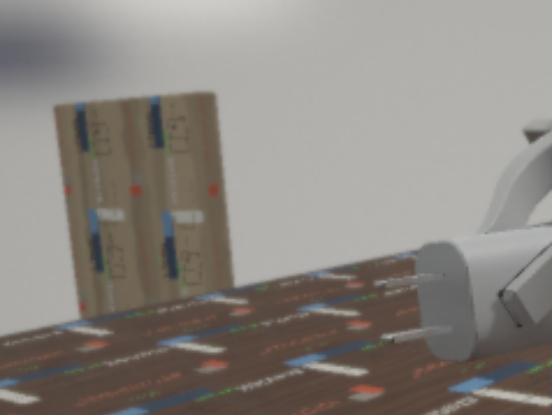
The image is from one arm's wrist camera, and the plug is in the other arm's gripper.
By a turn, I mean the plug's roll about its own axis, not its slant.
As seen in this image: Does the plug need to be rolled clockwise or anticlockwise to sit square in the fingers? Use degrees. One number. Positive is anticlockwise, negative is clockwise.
-8

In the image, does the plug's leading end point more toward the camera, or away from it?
toward

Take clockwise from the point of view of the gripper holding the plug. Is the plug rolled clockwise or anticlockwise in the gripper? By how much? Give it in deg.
8 degrees clockwise

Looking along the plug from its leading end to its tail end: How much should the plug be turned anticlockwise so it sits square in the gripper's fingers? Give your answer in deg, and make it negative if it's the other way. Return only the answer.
-8

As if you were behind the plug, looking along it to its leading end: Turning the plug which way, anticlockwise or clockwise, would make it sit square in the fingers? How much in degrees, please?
8 degrees anticlockwise
